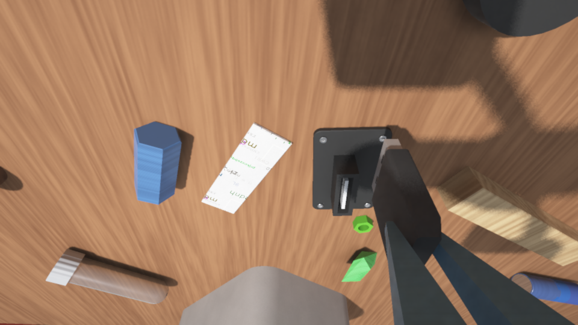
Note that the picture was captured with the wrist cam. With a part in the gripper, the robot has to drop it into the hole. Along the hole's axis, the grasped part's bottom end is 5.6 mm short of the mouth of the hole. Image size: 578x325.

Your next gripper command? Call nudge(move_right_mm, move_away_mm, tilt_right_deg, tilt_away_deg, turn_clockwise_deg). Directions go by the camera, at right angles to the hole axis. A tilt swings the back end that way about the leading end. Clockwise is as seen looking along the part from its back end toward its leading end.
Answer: nudge(-24.2, 25.3, 0, 0, -2)
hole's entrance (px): (345, 196)
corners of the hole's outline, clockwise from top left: (341, 177), (353, 177), (348, 213), (337, 213)
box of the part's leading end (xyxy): [371, 138, 398, 185]
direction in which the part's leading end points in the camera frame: [0.00, -0.67, 0.74]
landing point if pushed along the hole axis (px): (381, 156)
